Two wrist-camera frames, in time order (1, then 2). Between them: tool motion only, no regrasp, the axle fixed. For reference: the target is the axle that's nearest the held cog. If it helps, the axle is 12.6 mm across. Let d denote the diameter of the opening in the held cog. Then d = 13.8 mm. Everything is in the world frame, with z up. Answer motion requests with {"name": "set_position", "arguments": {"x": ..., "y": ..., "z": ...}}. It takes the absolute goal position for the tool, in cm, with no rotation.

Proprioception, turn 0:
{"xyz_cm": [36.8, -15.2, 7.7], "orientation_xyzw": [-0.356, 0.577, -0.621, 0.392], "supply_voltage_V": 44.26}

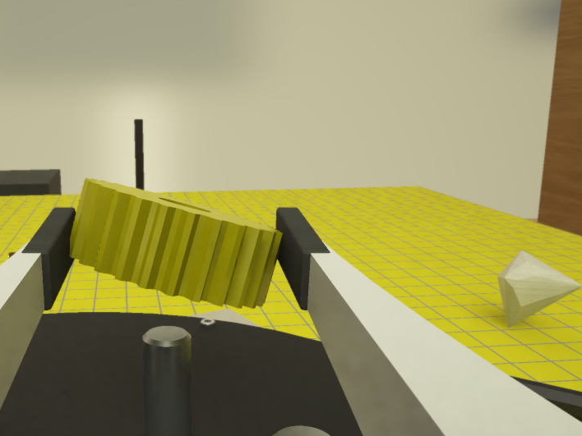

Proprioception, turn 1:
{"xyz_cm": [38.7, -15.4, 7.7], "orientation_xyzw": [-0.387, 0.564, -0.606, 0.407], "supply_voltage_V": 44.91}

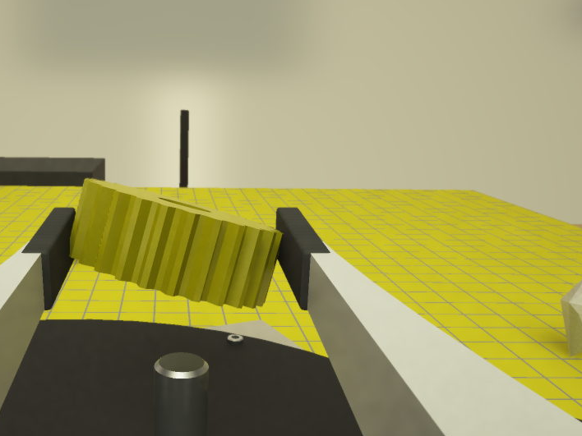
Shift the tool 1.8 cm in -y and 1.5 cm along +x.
{"name": "set_position", "arguments": {"x": 40.2, "y": -17.2, "z": 7.7}}
